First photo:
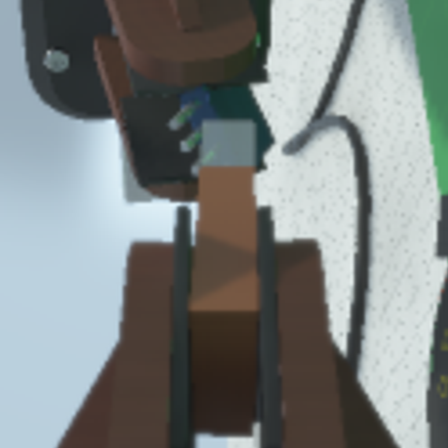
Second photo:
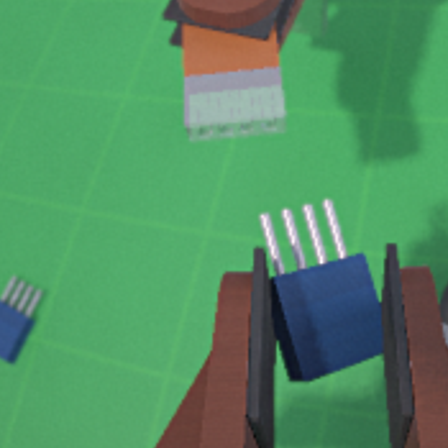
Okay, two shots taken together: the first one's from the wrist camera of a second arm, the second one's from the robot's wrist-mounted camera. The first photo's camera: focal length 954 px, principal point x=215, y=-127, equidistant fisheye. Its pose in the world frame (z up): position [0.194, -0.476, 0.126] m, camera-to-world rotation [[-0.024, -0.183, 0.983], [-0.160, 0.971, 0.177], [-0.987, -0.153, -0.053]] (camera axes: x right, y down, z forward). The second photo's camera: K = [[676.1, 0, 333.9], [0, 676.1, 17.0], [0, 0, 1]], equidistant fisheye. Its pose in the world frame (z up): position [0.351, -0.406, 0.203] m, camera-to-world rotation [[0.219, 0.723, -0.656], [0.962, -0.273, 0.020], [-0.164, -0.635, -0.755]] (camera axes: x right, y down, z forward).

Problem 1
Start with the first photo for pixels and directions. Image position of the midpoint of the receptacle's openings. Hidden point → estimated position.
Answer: x=228, y=179
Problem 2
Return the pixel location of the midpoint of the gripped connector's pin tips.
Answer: x=190, y=159
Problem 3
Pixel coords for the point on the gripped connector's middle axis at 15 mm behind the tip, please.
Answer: x=226, y=121
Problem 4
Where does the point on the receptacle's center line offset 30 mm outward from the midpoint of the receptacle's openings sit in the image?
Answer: x=231, y=64
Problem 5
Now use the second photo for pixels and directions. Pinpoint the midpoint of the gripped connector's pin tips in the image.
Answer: x=296, y=208
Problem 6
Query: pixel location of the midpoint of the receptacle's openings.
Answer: x=236, y=130
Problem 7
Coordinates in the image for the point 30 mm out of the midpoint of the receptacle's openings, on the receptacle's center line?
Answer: x=252, y=311
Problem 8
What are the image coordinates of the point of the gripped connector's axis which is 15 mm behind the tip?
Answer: x=325, y=309
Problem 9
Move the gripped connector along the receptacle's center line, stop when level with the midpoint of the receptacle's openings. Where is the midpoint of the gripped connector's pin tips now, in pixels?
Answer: x=284, y=107
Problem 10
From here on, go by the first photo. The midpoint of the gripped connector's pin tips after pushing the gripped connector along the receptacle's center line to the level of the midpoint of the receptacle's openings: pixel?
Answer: x=183, y=234
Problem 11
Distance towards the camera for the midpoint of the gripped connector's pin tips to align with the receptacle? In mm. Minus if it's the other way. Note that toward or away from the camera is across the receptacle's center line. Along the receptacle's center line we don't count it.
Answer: +8
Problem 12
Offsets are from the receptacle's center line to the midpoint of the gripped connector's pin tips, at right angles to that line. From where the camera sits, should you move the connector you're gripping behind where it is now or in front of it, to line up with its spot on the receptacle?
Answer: In front
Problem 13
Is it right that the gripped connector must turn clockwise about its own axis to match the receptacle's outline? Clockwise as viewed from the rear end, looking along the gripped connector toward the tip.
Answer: no
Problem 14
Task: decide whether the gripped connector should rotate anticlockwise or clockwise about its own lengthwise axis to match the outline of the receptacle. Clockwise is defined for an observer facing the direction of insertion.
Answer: anticlockwise
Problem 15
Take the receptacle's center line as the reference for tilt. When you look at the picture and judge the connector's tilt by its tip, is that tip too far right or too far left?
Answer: The tip is too far left.
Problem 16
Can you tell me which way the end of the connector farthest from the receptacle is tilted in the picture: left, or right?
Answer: Right
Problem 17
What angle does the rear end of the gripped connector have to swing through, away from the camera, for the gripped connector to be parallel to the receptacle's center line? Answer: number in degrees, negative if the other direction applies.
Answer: -8
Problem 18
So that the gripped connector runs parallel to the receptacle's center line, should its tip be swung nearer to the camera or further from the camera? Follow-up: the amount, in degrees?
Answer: 8 degrees further
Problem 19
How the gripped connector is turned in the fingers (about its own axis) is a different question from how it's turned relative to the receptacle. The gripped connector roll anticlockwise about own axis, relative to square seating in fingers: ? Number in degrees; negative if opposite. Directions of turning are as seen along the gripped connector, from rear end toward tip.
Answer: -32
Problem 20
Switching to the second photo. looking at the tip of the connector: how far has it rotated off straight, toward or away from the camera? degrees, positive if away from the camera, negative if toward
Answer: -18°
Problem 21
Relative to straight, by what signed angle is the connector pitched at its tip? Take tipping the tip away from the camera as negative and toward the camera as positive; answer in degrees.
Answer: +18°
